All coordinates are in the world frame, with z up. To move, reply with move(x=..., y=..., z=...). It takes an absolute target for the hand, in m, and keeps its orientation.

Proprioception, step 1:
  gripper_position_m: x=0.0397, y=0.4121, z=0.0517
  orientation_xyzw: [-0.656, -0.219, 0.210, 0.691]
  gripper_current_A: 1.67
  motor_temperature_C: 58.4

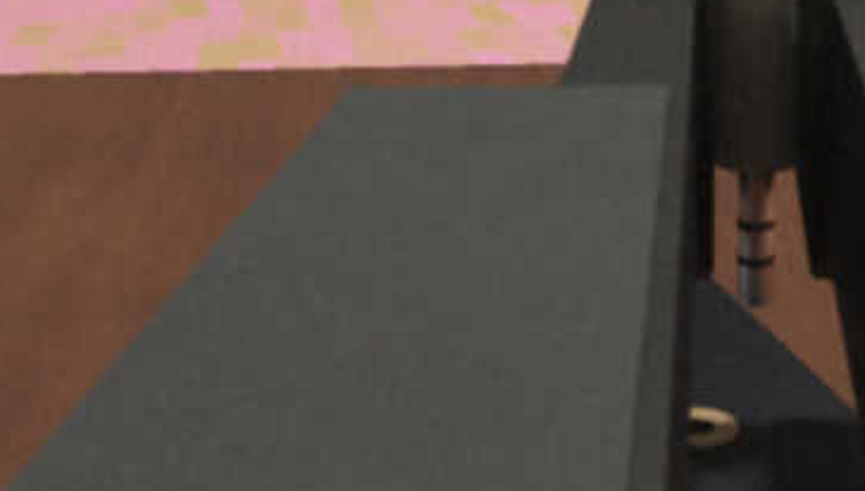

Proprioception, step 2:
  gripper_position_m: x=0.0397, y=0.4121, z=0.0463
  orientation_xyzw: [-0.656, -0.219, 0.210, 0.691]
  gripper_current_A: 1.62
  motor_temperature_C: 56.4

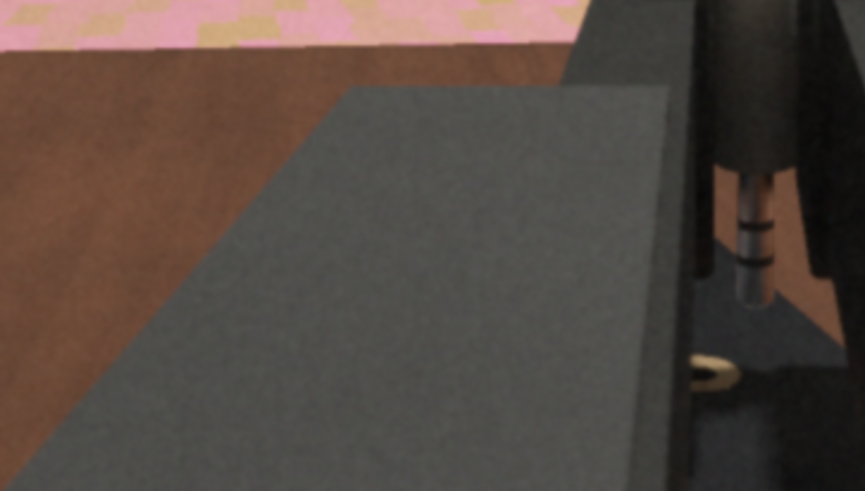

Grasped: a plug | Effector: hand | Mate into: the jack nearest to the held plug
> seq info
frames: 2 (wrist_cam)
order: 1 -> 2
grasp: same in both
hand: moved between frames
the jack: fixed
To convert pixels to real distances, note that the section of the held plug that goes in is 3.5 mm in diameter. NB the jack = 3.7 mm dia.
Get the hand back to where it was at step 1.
move(x=0.0397, y=0.4121, z=0.0517)
